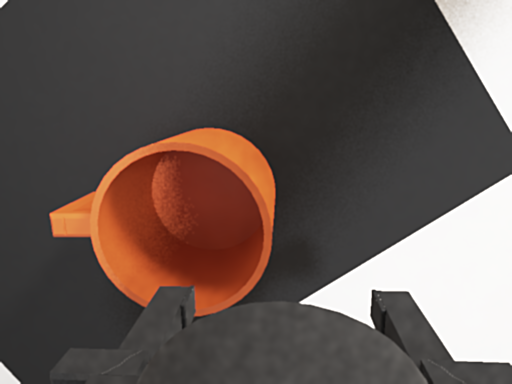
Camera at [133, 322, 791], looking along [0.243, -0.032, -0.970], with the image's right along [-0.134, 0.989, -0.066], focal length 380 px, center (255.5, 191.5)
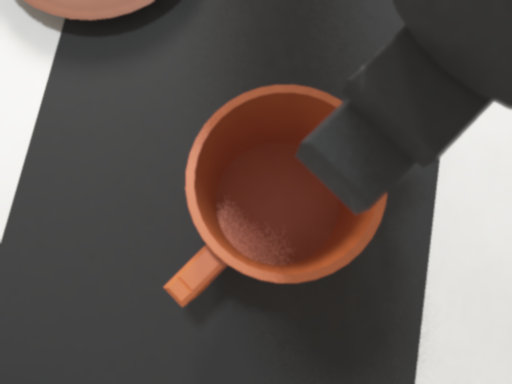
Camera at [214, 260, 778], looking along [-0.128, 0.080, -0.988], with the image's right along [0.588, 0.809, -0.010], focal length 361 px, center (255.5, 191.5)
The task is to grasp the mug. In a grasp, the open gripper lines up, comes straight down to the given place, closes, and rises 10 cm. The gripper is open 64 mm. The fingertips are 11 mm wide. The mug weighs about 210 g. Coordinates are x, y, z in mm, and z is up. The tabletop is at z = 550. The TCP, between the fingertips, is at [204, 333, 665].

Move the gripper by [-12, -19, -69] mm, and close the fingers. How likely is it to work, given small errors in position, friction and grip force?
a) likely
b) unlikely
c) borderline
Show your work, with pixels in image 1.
Open fingertips: [191, 209] and [310, 209]
Their height above the table: 46 mm
Way in: clear.
The fingers overlap it by 34 mm from their tips.
Width at the pads: 4 mm
Once gripped, the pads press on it head-on.
Weight: about 210 g
Center of mass: [191, 206], 46 mm horizontally from the middle of where it's gripped
The pads can hold that.
Answer: a
